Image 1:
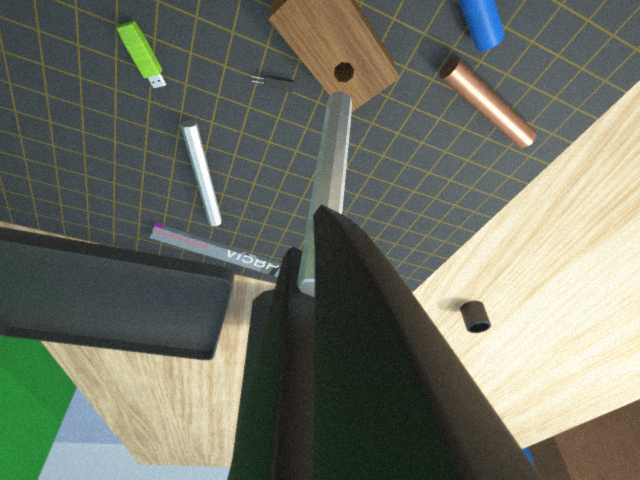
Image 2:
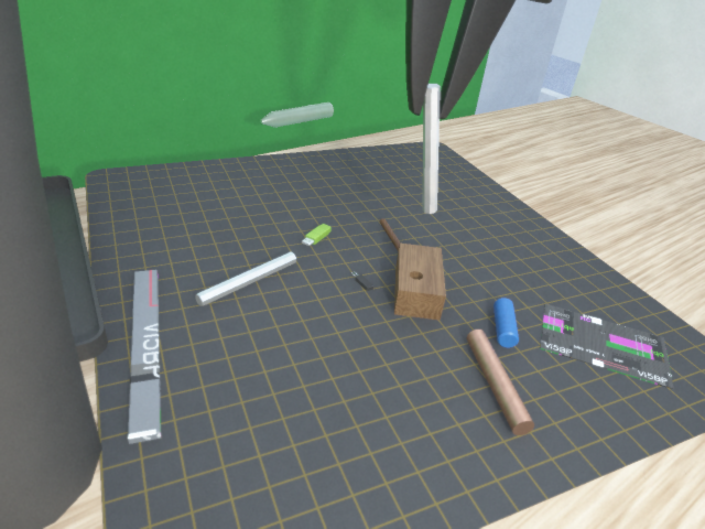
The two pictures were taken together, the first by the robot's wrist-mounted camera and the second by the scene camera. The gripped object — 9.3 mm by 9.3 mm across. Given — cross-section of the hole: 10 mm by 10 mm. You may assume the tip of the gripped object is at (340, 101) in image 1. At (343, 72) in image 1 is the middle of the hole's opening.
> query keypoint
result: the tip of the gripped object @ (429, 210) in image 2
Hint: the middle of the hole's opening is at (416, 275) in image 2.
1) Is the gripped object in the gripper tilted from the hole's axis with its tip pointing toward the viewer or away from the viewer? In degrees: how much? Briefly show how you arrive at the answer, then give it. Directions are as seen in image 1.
Tip at (340, 101)
50 mm back along its center line: (328, 191)
If it were straight, that would be at (349, 180)
The difference has a component of 9.4 px away from the viewer
At about 2.48 px/mm, that's 9.4 / 2.48 = 3.8 mm
Its back end leans asin(3.8 / 50) = 4° that way, so its tip points toward the viewer
So: toward, 4°
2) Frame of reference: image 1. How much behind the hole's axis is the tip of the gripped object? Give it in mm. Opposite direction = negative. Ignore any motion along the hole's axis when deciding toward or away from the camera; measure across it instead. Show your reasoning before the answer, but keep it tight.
Image 1: tip at (340, 101), hole at (343, 72)
Image 2: tip at (429, 210), hole at (416, 275)
Let g be the gap along the axis, d the offset away from image 1's camera, and s the offset to the right in image 1
s ≈ -3.4 mm
In image 1 it looks 10.2 mm out along the axis: 0.4 g + 0.92 d + 0.02 s = 10.2
In image 2 it looks 45.9 mm out along the axis: 0.82 g - 0.53 d - 0.21 s = 45.9
Solving: g = 48.6 mm, d = -10.0 mm
So: -10.0
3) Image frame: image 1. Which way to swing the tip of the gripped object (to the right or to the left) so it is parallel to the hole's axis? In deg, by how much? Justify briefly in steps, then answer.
Tip at (340, 101)
50 mm back along its center line: (328, 191)
If it were straight, that would be at (349, 180)
The difference has a component of 22.5 px to the left
At about 3.19 px/mm, that's 22.5 / 3.19 = 7.1 mm
Its back end leans asin(7.1 / 50) = 8° that way, so its tip points to the right
So: left, 8°
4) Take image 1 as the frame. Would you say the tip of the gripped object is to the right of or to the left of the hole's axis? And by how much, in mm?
left, 3.4 mm
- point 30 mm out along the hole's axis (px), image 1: (348, 101)
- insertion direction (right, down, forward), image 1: [-0.01, -0.74, 0.67]
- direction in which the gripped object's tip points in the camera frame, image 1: [0.12, -0.80, 0.59]
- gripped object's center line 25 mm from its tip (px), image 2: (430, 178)
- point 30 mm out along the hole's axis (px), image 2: (423, 240)
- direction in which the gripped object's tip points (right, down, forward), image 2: [0.07, 0.82, 0.56]
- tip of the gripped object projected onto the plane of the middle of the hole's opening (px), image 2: (418, 267)
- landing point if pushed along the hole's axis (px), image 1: (334, 53)
